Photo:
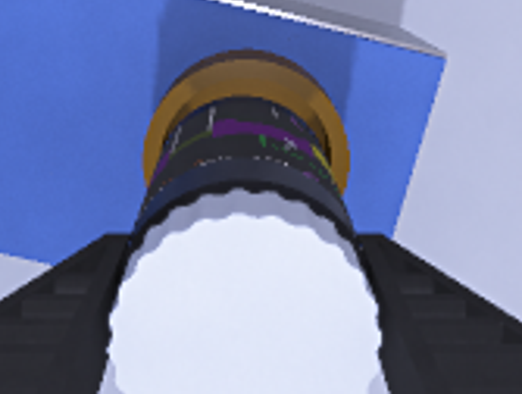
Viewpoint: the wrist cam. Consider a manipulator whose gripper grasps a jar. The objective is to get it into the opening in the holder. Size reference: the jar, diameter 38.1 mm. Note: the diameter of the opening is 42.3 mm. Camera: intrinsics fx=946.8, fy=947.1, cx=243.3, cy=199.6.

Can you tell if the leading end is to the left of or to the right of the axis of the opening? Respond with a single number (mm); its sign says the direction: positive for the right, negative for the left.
-0.9
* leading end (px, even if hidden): (242, 178)
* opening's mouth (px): (246, 163)
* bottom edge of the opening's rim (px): (246, 245)
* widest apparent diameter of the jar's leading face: 152 px
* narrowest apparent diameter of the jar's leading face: 146 px
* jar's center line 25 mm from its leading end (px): (242, 209)
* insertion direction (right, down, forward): [0.00, -0.27, 0.96]
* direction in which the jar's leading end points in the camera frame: [-0.01, -0.27, 0.96]
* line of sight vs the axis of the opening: 13°
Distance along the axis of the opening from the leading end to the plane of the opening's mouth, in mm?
Hard to tell from nearly end-on: roughly 9 to 33 mm. A side view would help.
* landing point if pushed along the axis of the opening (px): (242, 157)
